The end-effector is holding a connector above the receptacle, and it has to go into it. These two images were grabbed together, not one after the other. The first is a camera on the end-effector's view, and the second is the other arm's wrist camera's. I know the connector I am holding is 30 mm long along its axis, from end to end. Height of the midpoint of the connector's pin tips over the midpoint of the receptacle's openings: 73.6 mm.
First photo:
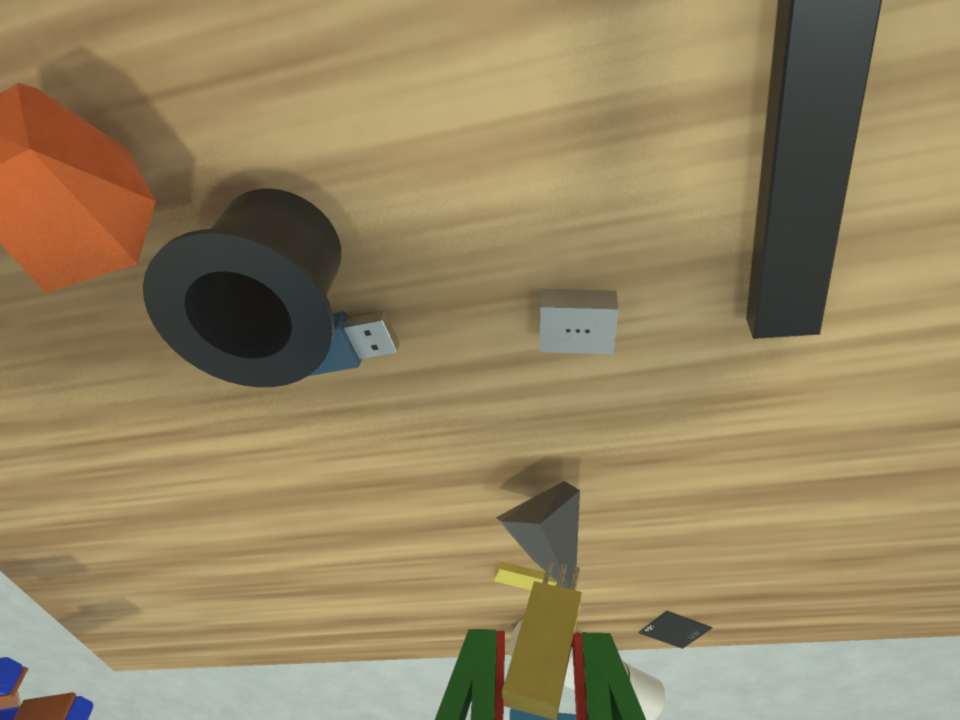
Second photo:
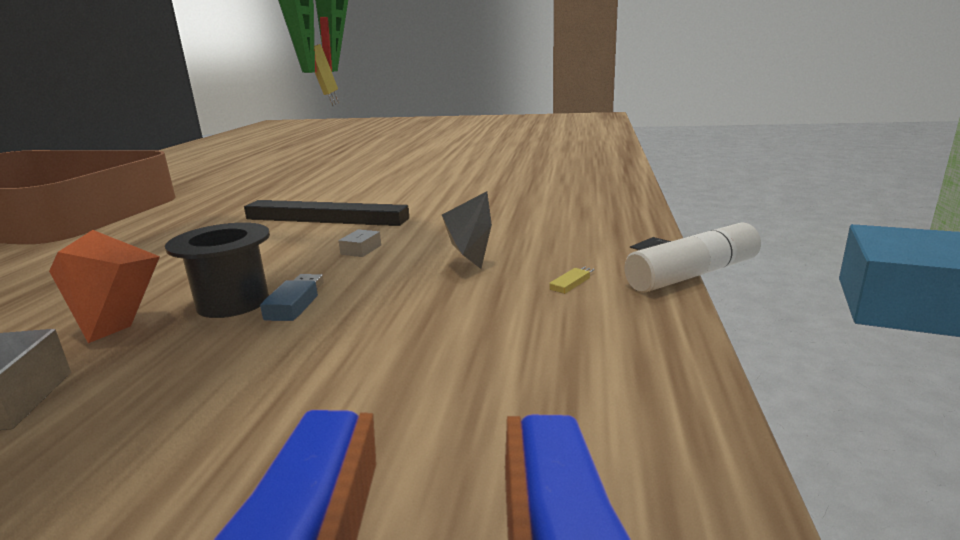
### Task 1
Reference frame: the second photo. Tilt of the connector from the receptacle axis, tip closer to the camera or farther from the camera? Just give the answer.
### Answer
farther
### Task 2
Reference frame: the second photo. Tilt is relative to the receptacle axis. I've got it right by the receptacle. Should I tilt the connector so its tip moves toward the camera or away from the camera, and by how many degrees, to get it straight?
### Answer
Tip toward the camera, 3°
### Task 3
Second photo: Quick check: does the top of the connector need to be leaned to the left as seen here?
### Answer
No.
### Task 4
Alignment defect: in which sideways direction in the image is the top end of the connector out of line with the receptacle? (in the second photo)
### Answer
Left
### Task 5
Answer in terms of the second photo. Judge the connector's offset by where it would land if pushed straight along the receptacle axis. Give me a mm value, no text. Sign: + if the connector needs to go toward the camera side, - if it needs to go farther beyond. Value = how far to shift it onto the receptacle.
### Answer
-2.5
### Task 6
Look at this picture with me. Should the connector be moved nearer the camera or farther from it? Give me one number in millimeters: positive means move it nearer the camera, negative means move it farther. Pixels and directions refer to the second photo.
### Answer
-2.5 mm
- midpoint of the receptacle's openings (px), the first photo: (577,331)
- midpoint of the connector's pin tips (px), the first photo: (563,565)
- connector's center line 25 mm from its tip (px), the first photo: (535,680)
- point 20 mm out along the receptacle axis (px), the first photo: (579,380)
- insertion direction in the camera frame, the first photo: [0.09, -0.64, 0.76]
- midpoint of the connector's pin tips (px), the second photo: (336,104)
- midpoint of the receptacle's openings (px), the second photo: (359,235)
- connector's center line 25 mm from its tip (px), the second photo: (316,56)
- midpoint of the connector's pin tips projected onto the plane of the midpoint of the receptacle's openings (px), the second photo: (354,237)
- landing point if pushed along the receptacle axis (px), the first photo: (563,327)
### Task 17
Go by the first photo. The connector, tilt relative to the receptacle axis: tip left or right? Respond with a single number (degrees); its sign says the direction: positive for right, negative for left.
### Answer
10
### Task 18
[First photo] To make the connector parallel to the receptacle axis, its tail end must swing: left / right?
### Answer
right
